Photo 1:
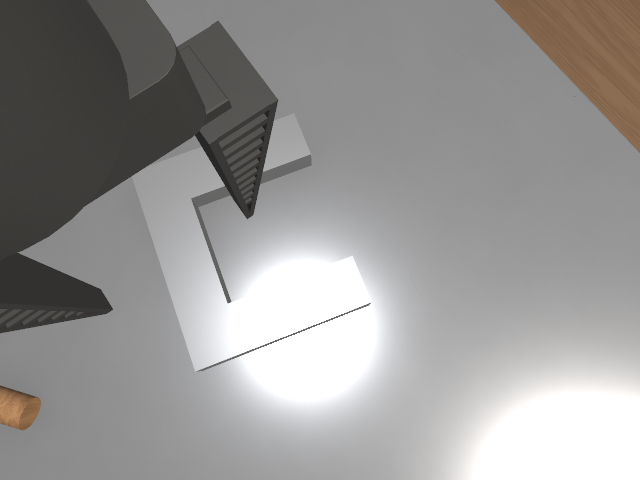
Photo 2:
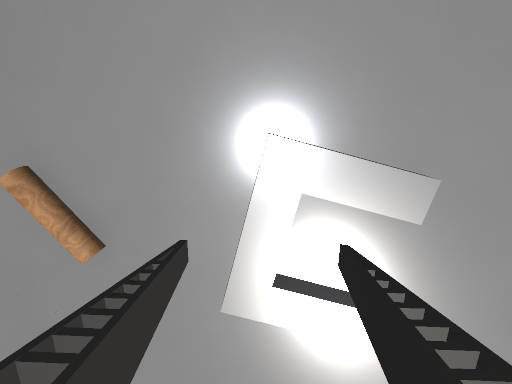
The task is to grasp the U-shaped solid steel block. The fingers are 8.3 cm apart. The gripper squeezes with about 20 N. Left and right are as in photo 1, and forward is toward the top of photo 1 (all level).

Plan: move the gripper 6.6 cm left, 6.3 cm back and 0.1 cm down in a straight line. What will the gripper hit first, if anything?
Nothing
